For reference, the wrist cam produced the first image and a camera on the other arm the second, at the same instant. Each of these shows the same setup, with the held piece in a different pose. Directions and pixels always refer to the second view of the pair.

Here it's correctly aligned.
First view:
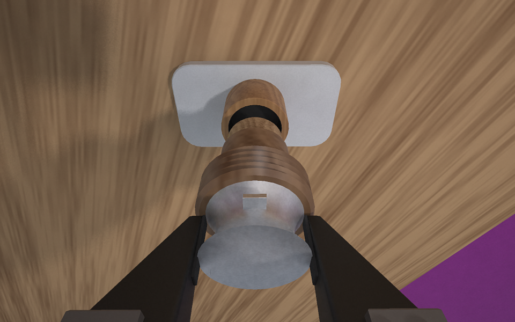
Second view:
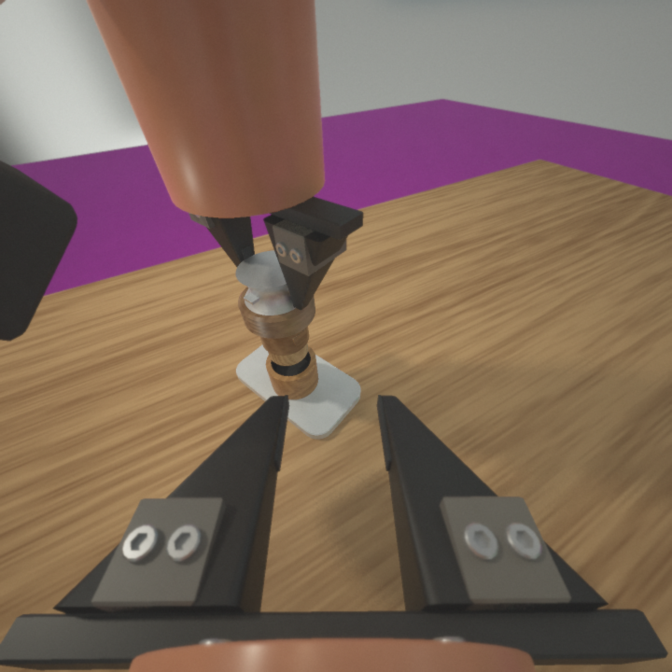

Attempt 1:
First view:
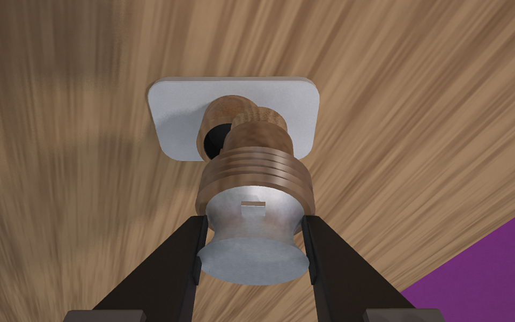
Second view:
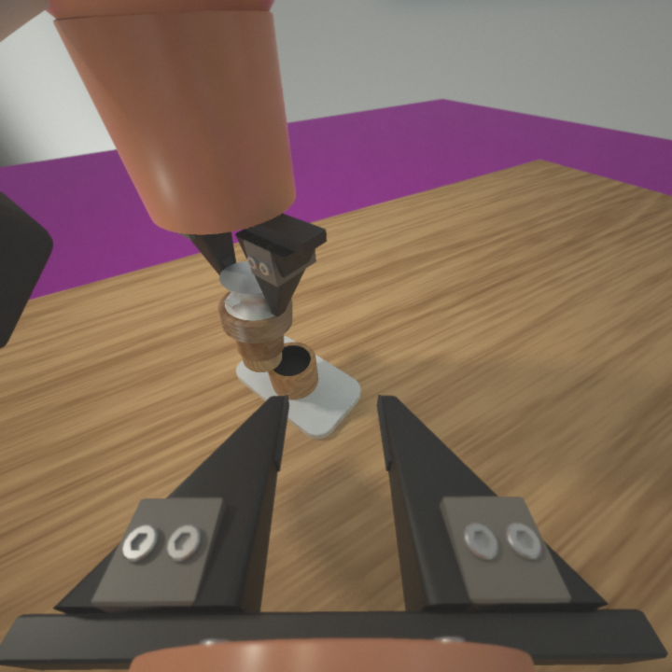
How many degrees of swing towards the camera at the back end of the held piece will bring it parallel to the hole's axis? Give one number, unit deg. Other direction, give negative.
2
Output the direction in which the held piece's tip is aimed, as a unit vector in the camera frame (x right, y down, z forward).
[-0.08, 0.74, 0.67]

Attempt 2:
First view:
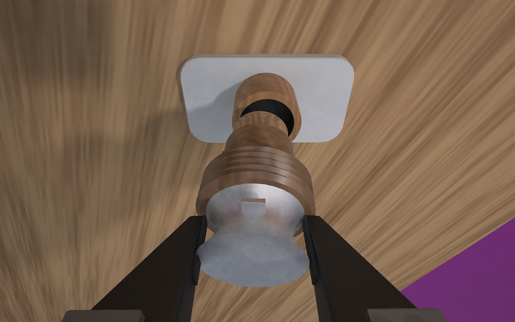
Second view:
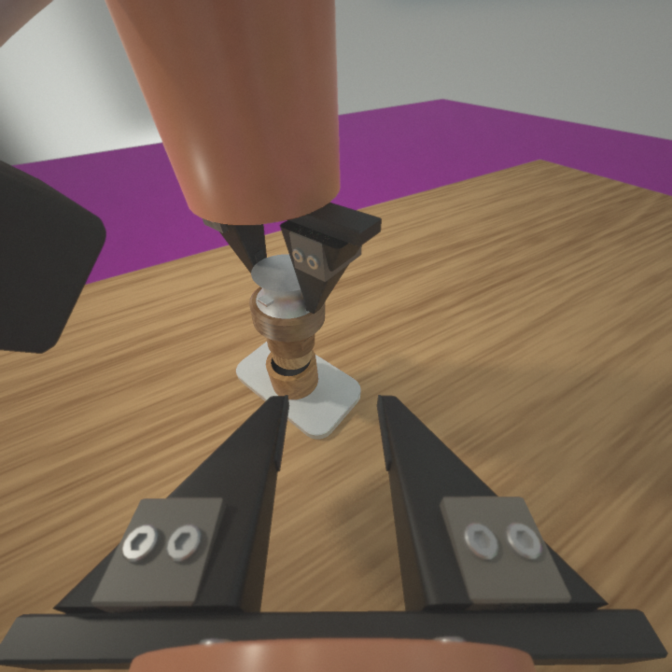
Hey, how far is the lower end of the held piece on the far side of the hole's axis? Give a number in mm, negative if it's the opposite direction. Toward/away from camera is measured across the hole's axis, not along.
-2.9
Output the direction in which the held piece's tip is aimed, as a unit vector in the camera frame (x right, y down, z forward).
[-0.05, 0.70, 0.71]

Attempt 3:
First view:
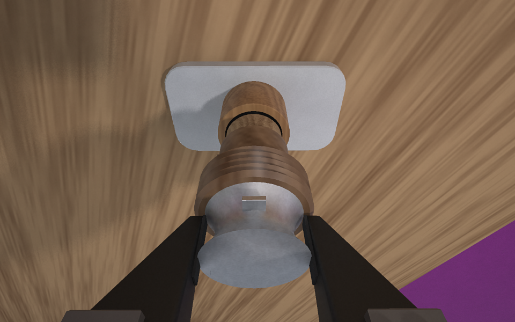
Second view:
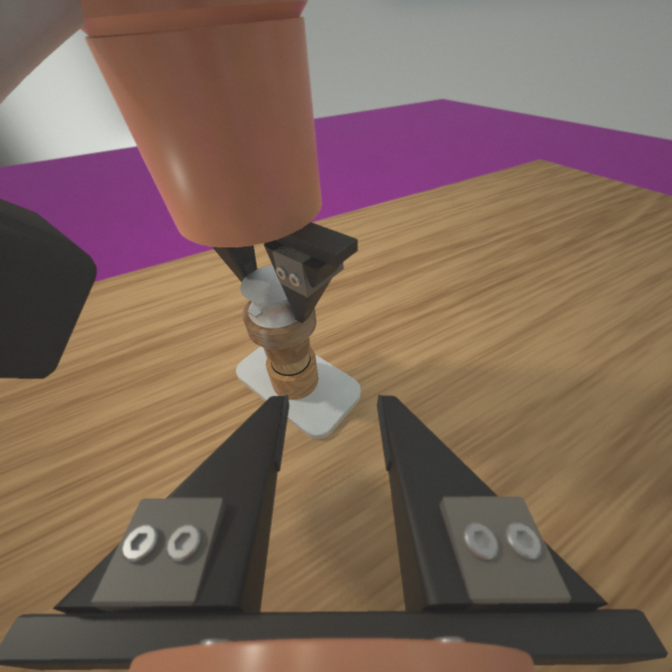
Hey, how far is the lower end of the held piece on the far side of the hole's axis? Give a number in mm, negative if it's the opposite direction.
0.0
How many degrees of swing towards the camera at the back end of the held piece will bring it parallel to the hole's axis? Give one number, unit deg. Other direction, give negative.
0
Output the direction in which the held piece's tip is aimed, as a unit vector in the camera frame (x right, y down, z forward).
[0.04, 0.69, 0.72]

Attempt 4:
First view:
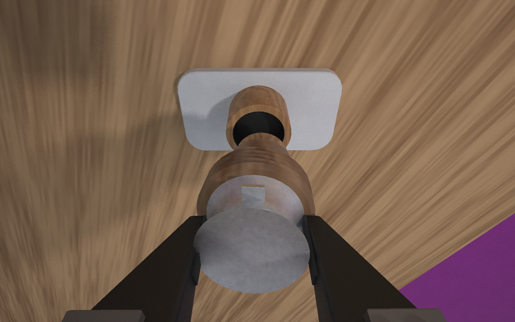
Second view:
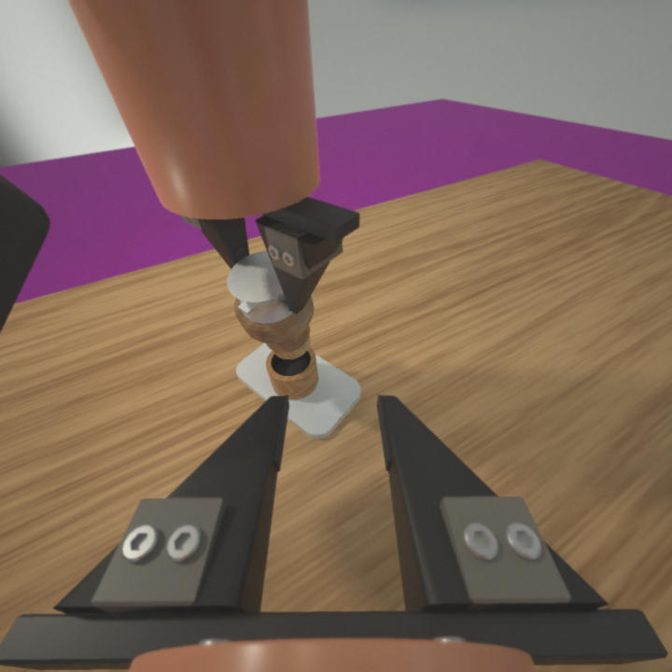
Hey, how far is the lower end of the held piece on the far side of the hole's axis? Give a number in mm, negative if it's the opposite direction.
4.1
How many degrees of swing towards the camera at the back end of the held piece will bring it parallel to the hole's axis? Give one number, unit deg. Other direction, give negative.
-10
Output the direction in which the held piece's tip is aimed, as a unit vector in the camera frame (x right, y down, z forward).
[0.10, 0.53, 0.84]

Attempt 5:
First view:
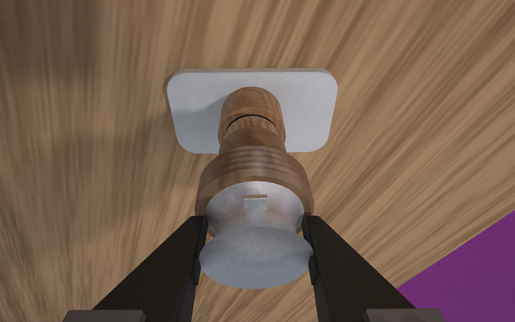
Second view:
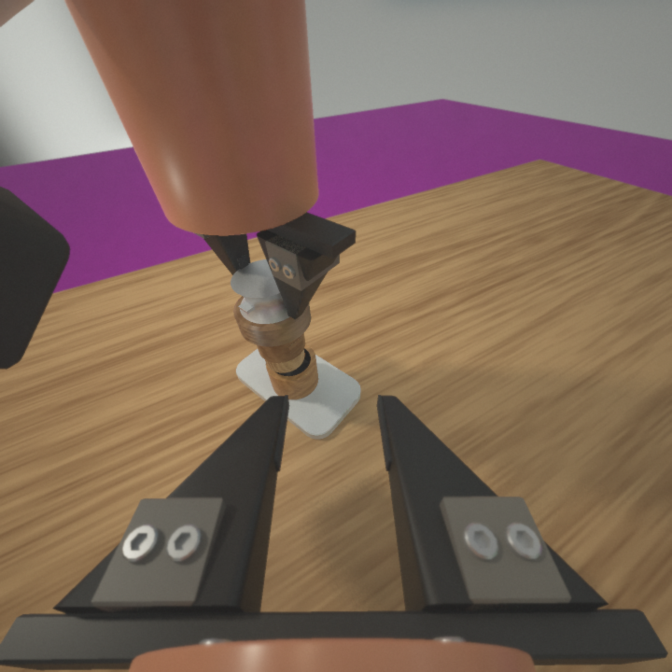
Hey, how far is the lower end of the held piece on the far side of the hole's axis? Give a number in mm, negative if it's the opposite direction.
-2.2
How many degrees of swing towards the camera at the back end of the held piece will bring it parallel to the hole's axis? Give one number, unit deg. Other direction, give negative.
1
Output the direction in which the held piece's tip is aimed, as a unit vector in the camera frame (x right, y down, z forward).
[0.04, 0.69, 0.72]
